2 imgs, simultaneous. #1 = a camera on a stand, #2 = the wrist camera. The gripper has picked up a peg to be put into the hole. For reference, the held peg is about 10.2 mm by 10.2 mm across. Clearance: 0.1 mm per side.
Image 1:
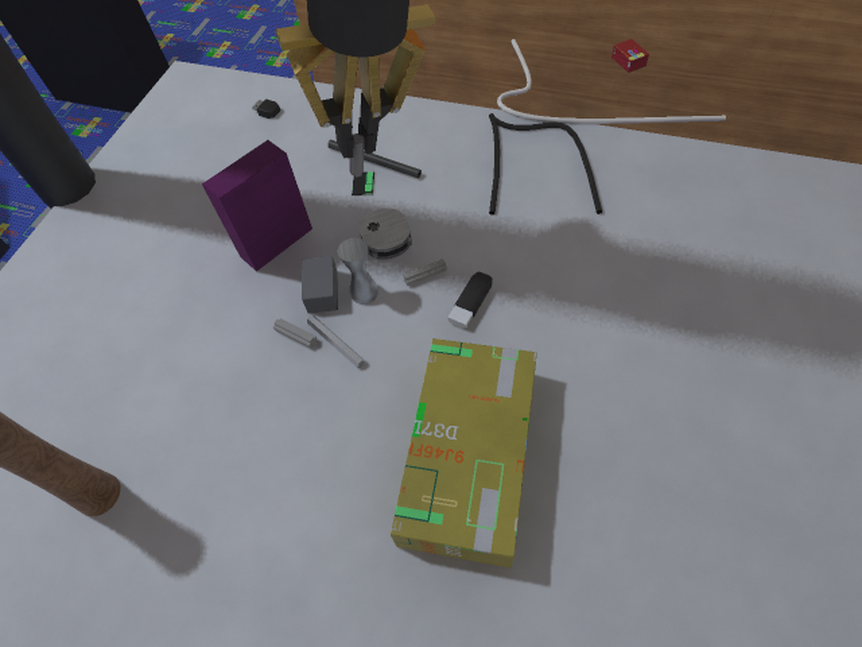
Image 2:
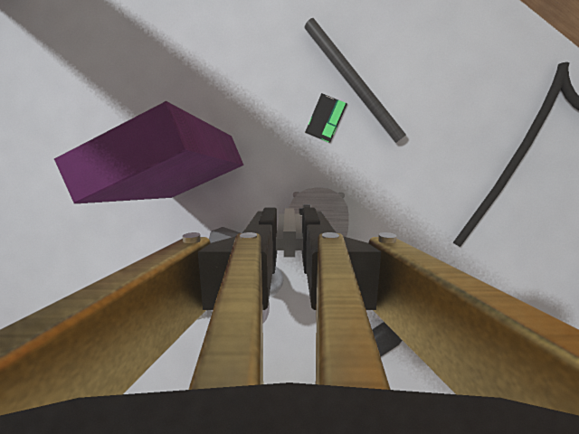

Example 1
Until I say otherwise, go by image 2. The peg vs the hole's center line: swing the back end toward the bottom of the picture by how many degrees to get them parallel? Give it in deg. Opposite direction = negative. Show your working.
Tip at [289, 218]
30 mm back along its center line: [289, 237]
If it were straight, that would be at [279, 226]
The difference has a component of 11.6 px toward the bottom of the picture
At about 2.46 px/mm, that's 11.6 / 2.46 = 4.7 mm
Its back end leans asin(4.7 / 30) = 9° that way, so its tip points toward the top of the picture
Answer: -9
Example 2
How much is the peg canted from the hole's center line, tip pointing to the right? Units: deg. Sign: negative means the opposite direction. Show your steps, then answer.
Tip at [289, 218]
30 mm back along its center line: [289, 237]
If it were straight, that would be at [279, 226]
The difference has a component of 9.6 px to the right
At about 2.46 px/mm, that's 9.6 / 2.46 = 3.9 mm
Its back end leans asin(3.9 / 30) = 7° that way, so its tip points to the left
Answer: -7
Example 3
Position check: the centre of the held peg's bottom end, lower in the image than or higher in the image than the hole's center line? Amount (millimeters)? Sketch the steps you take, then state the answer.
Tip at [289, 218], hole at [306, 212]
Gap along the axis ≈ 66.4 mm
Pushed straight in, it lands at [301, 209]
Its miss has a component of 3.2 px toward the top of the picture
Scale that way ≈ 1.37 px/mm
Offset = 3.2 / 1.37 = 2.3 mm
Answer: higher, 2.3 mm
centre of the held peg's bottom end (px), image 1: [356, 171]
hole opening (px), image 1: [373, 226]
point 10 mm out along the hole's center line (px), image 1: [371, 219]
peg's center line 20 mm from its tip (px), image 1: [356, 154]
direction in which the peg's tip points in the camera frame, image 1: [-0.12, 0.44, 0.89]
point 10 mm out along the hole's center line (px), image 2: [305, 213]
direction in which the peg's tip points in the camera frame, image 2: [0.00, -0.26, 0.97]
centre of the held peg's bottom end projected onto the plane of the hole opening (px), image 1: [368, 226]
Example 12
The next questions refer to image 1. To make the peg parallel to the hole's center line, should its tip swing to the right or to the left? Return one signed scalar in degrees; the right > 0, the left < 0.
9
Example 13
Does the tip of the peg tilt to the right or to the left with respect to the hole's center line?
left
